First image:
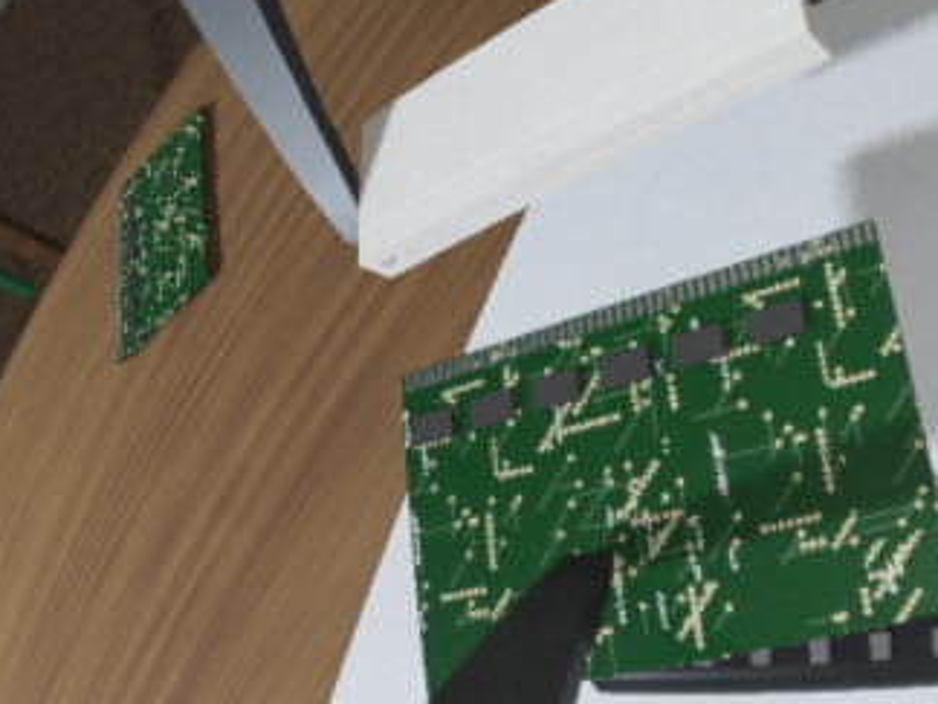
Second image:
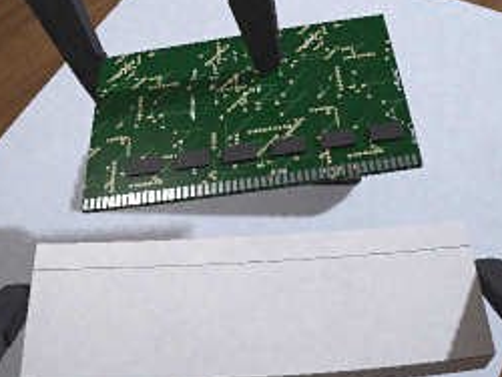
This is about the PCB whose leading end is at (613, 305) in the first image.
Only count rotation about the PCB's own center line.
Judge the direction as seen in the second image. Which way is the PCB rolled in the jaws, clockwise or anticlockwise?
clockwise
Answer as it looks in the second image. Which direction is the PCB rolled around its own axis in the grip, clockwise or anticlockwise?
clockwise
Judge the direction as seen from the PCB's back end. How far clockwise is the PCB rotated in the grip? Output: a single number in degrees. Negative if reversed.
-20
